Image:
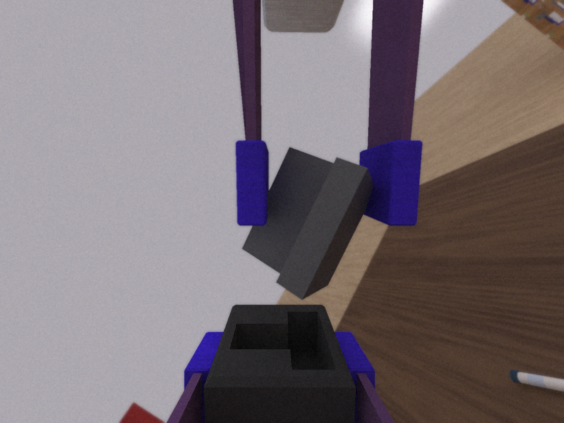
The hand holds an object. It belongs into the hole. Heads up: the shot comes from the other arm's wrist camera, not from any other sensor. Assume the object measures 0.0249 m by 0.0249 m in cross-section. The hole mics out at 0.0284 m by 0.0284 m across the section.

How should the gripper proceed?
Tilt the object's back end 25.2° left and 2.6° to the near side, pivoting on its leading end. Roll it 28.7° counterclockwise, as seen from its back end. Then slide it straight in.

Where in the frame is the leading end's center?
(281, 268)

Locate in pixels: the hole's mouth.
(279, 335)

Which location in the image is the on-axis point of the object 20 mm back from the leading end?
(310, 208)

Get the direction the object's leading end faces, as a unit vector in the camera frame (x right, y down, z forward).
[-0.43, 0.90, 0.07]

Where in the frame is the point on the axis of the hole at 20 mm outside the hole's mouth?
(279, 273)

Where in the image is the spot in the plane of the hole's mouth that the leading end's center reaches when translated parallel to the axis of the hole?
(280, 334)

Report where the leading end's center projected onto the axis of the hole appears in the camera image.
(279, 268)
